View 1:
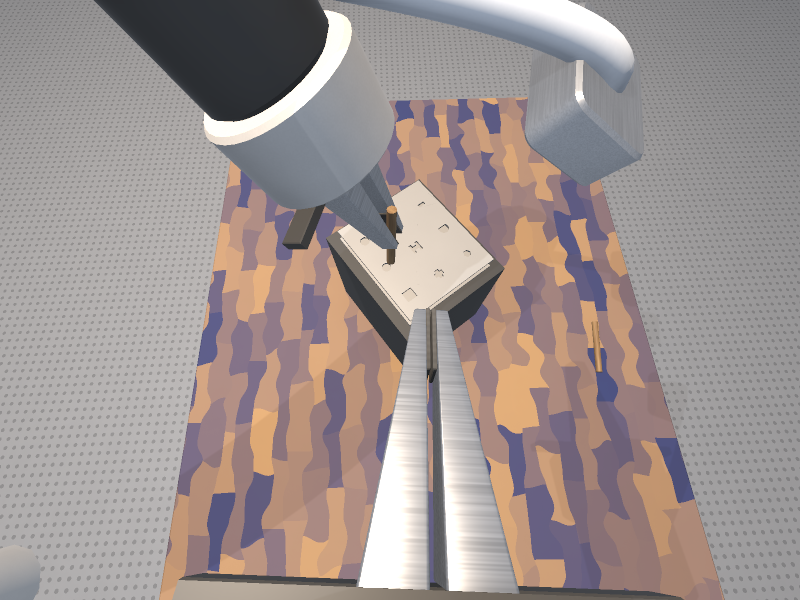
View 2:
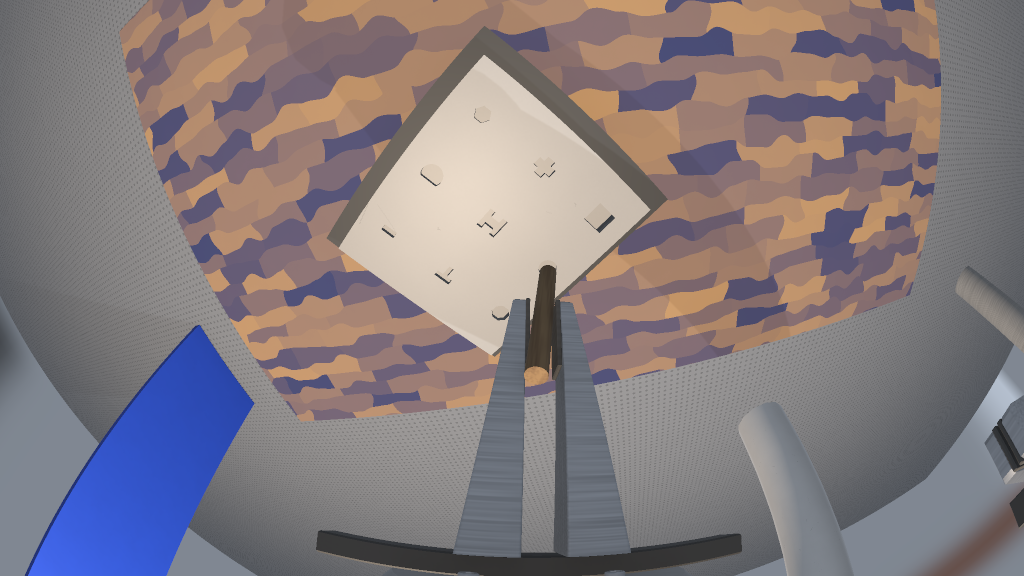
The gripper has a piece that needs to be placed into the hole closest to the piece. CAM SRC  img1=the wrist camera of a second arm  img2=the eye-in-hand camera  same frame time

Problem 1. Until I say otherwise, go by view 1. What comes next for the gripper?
Swing the piece's back end 2.2 degrees to the left and 6.7 degrees nearer to the camera, pivoting on its tip. Shift the piece 3.7 mm to the left. Then push it straight in.
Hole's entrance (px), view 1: [386, 267]
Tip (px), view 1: [390, 261]
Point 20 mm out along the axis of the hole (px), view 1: [385, 255]
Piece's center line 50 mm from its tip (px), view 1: [391, 217]
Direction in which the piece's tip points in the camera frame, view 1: [-0.04, 0.46, 0.89]
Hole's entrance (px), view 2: [547, 268]
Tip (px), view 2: [547, 272]
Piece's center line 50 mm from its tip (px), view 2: [538, 357]
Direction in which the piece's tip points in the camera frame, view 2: [0.13, -0.50, 0.85]
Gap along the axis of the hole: 10.5 mm
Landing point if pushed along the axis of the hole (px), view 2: [546, 260]
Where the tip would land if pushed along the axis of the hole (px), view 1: [391, 267]
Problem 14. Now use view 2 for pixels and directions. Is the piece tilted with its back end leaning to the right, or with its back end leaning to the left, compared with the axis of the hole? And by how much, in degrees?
Left, 6.8 degrees
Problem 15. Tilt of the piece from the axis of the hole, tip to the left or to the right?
Right
